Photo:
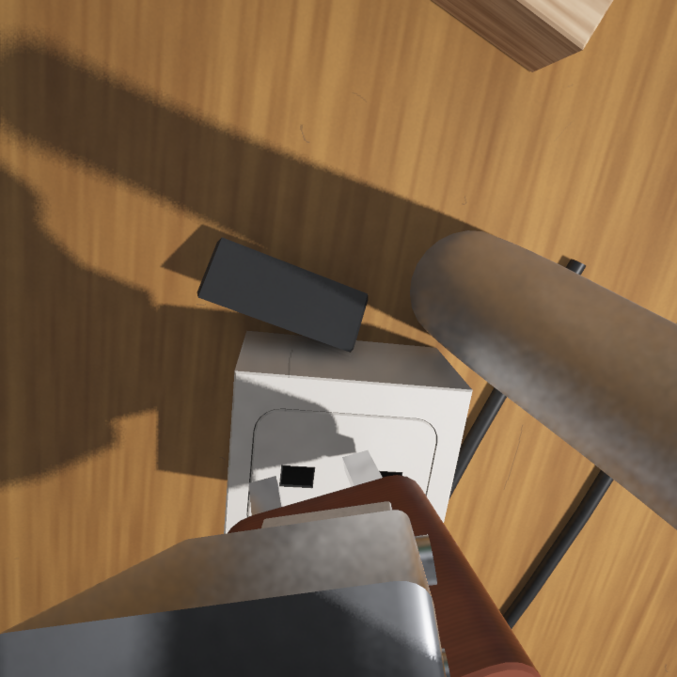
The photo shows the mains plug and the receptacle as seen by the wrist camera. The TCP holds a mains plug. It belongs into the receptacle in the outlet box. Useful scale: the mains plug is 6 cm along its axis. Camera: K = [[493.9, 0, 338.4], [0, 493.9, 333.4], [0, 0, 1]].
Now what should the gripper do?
Swing the mains plug's back end 8° left, pivoting on its tip. Turn it 17° clockwise, as seen from its back end. Shift the mains plug 7.2 mm right and 6.6 mm away from the camera. Then slide it straight in.

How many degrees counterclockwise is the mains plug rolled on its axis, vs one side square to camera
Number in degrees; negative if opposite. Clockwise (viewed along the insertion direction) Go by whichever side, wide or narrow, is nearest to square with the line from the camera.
-3
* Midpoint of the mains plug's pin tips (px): (310, 472)
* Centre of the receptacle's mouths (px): (341, 479)
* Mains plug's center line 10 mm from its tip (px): (318, 498)
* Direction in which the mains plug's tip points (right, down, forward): [-0.22, -0.30, 0.93]
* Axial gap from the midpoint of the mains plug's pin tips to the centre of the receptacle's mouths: 5.4 mm
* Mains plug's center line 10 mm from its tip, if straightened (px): (312, 498)
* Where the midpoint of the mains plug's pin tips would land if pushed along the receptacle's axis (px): (309, 459)
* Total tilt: 8°
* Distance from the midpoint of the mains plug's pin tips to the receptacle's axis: 9.7 mm
